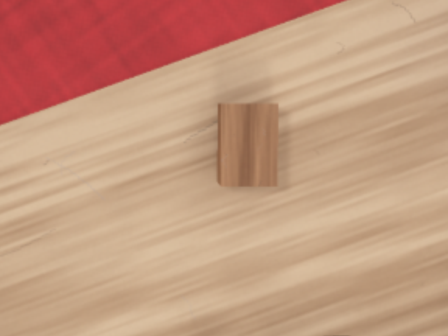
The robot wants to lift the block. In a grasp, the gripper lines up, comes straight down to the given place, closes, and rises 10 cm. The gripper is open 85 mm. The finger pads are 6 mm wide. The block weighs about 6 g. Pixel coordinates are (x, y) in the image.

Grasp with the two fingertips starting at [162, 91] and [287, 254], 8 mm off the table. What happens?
It slips out as the fingers close.
